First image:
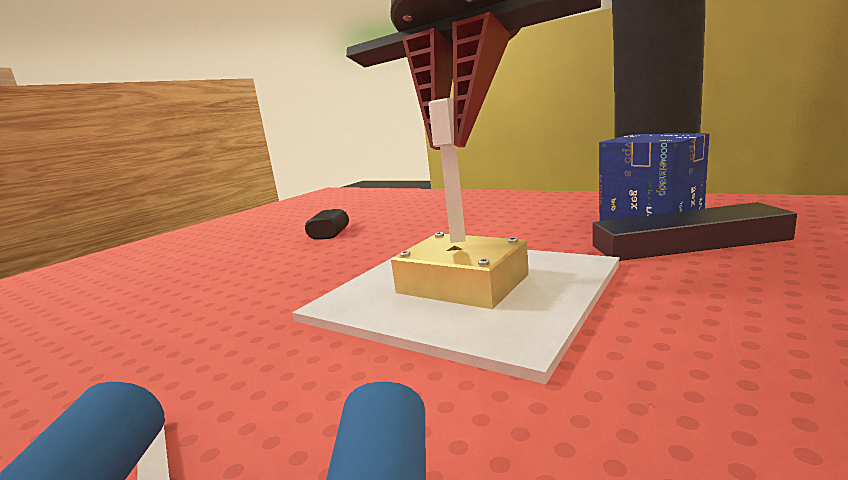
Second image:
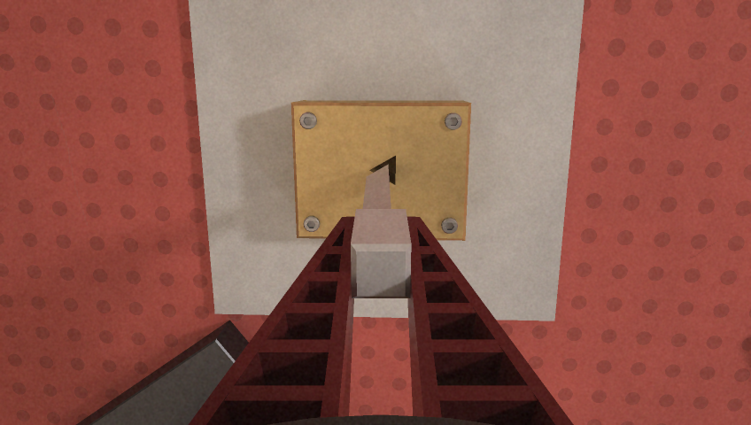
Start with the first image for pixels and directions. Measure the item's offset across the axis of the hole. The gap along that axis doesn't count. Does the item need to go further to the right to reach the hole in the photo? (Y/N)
N
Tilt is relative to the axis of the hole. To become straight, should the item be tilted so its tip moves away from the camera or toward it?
It should be tilted so its tip moves away from the camera.
